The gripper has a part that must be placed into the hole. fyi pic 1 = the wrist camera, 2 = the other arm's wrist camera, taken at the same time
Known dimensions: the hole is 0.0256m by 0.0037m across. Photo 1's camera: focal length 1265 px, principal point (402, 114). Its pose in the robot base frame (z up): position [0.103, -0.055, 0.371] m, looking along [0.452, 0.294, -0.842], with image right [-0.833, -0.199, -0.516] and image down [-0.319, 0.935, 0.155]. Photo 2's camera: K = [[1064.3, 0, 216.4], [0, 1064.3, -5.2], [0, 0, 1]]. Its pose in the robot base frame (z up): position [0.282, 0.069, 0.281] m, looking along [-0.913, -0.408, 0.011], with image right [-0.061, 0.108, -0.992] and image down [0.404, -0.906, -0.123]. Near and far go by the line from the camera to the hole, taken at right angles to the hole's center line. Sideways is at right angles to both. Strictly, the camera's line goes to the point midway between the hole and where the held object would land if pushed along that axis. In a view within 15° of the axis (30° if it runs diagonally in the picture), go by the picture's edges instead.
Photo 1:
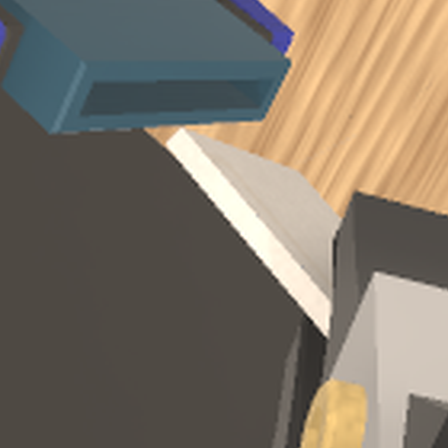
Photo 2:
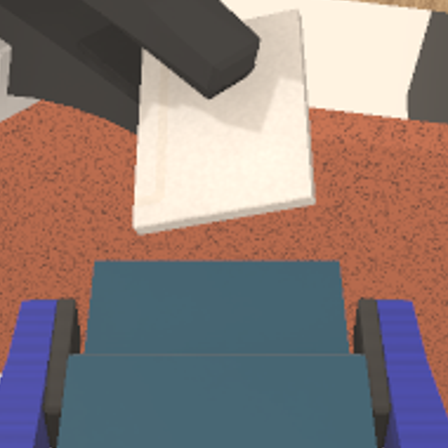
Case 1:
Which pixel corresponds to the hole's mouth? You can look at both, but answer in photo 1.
(184, 96)
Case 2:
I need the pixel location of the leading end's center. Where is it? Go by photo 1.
(237, 157)
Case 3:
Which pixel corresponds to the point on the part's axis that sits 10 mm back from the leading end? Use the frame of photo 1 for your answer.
(300, 231)
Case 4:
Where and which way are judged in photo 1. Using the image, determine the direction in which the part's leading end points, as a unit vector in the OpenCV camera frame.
[-0.64, -0.67, 0.39]
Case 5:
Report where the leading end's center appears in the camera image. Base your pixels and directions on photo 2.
(222, 216)
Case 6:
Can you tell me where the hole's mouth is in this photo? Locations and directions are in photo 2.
(216, 277)
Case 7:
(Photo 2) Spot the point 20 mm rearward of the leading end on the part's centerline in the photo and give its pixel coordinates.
(221, 92)
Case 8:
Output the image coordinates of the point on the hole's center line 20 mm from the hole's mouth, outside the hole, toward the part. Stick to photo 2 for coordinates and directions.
(216, 157)
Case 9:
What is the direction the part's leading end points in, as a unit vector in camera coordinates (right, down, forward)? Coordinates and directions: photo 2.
[0.00, 0.73, -0.68]
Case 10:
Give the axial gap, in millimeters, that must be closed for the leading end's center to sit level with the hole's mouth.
8.1 mm
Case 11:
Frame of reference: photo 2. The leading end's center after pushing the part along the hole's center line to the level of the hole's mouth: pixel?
(223, 268)
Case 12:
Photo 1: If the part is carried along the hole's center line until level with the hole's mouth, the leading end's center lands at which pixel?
(183, 110)
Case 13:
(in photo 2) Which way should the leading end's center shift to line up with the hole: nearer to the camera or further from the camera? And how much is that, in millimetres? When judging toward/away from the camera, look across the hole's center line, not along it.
further, 1.8 mm
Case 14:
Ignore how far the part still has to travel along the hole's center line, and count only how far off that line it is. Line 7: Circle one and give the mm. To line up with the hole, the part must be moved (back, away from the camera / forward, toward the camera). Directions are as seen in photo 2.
Back, away from the camera, 1.8 mm
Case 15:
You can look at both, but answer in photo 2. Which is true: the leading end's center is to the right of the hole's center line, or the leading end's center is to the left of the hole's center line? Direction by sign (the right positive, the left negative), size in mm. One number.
0.8
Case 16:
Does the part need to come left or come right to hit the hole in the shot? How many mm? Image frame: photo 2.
Left, 0.8 mm
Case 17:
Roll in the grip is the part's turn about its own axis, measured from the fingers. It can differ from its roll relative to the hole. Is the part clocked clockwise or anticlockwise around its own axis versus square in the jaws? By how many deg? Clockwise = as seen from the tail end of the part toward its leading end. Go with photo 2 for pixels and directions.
clockwise, 29°
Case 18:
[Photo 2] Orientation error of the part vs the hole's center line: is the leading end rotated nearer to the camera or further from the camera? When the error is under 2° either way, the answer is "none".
further
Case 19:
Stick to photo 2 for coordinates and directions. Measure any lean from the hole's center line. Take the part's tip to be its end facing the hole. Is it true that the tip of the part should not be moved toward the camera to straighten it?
No
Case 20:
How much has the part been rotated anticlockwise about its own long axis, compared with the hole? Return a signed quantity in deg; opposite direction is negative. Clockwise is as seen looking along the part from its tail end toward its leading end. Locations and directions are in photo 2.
-18
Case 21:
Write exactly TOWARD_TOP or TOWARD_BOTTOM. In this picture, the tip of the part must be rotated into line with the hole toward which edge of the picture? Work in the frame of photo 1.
TOWARD_BOTTOM
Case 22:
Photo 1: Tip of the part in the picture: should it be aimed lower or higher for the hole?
lower
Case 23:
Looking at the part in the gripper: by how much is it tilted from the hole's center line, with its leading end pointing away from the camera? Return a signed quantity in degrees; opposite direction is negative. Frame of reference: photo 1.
-4
